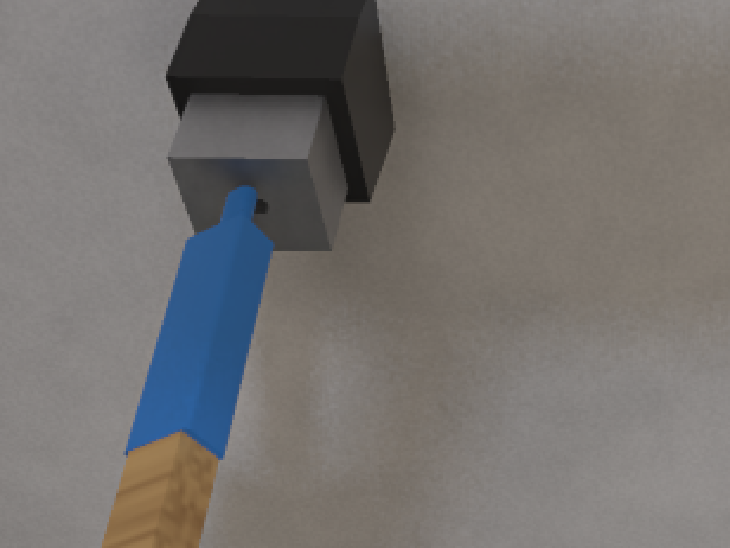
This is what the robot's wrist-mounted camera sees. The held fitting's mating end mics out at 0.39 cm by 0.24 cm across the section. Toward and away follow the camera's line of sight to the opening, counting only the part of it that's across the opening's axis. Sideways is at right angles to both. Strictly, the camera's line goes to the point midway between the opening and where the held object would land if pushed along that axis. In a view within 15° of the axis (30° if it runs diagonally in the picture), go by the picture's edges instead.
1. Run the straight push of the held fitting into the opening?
Not yet. Tilt the held fitting's rear end 2 degrees left, pivoting on its tip. Turn it 28 degrees clockwise, as seen from its rear end. Move the held fitting 1.4 mm right and 2.9 mm to the far side. Then push it straight in.
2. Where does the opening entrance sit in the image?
(252, 206)
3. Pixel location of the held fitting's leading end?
(242, 195)
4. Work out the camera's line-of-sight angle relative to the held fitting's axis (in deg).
44
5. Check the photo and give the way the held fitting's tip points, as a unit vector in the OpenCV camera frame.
[-0.02, -0.78, 0.62]
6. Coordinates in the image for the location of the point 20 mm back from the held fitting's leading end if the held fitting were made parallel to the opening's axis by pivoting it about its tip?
(203, 316)
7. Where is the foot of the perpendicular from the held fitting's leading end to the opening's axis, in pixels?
(249, 215)
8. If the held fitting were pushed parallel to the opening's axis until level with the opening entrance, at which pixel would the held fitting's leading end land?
(245, 185)
